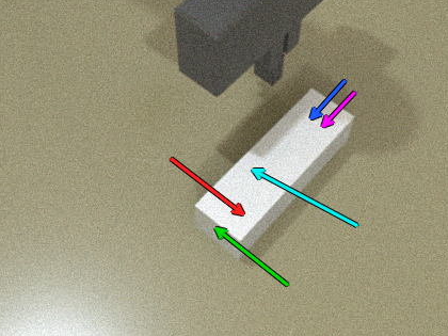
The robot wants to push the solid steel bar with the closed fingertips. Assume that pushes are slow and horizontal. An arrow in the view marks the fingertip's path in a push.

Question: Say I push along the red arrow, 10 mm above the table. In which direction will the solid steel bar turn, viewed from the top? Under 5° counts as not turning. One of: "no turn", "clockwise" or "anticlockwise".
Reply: anticlockwise

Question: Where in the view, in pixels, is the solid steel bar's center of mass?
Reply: (276, 170)

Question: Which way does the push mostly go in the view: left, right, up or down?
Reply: right

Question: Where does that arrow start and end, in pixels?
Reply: From (171, 159) to (242, 213)
